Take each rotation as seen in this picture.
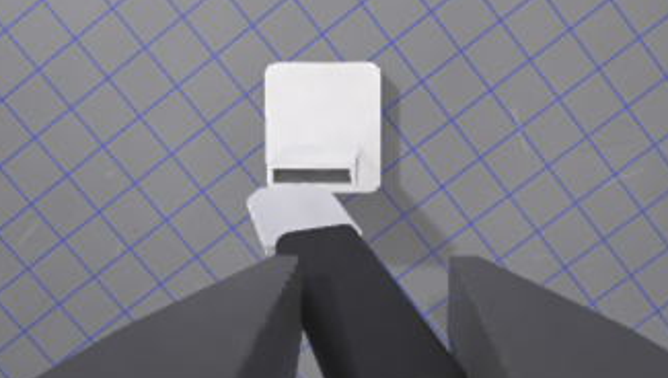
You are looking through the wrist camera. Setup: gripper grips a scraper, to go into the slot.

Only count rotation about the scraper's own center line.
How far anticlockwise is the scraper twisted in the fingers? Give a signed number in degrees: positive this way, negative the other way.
+1
